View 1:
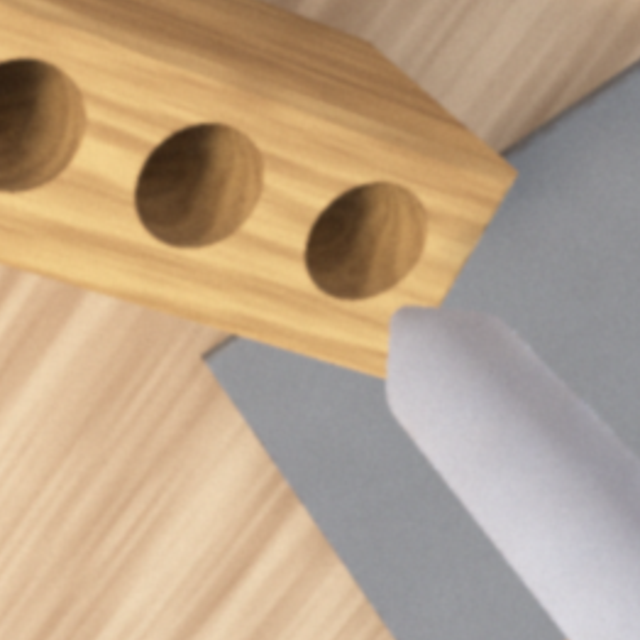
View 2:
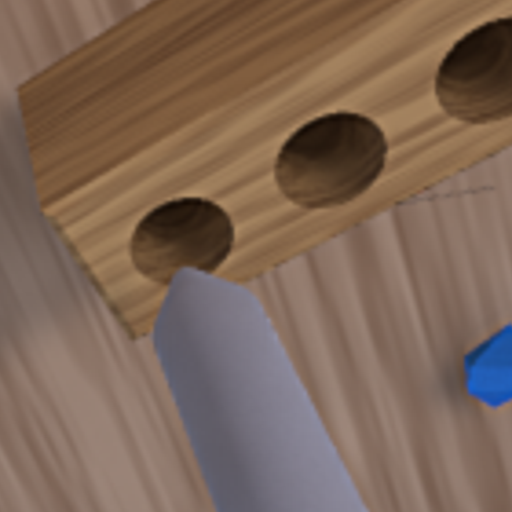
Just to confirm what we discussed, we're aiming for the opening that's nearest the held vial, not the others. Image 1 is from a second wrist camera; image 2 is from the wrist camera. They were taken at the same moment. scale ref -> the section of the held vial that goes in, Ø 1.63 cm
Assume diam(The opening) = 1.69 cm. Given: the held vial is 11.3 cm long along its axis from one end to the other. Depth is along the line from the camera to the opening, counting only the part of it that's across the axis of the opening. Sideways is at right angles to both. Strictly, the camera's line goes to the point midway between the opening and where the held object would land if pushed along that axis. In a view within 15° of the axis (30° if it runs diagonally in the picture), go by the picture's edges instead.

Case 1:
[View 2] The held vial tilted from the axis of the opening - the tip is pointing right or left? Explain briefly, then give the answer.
Tip at [185, 278]
50 mm back along its center line: [273, 477]
If it were straight, that would be at [253, 478]
The difference has a component of 19.7 px right
At about 8.25 px/mm, that's 19.7 / 8.25 = 2.4 mm
Its rear end leans asin(2.4 / 50) = 3° that way, so its tip points left
Final answer: Left
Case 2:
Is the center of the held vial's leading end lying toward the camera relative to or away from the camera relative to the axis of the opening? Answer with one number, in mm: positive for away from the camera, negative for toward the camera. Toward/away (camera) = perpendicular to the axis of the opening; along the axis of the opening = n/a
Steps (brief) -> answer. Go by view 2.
View 2: tip at [185, 278], opening at [181, 242]
View 1: tip at [405, 319], opening at [366, 242]
Let g be the gap along the axis, d the offset away from view 2's camera, and s the offset to the right in view 2
s ≈ -1.2 mm
In view 2 it looks 5.6 mm out along the axis: 0.53 g + 0.85 d = 5.6
In view 1 it looks 10.4 mm out along the axis: 0.58 g - 0.19 d - 0.79 s = 10.4
Solving: g = 15.3 mm, d = -3.0 mm
Final answer: -3.0
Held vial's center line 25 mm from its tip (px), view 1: [490, 417]
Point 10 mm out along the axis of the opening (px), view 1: [397, 276]
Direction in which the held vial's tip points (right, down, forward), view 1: [-0.16, -0.54, 0.83]
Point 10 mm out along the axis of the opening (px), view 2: [192, 273]
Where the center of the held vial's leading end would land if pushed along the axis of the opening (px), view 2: [169, 230]
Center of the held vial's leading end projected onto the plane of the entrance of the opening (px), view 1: [358, 265]
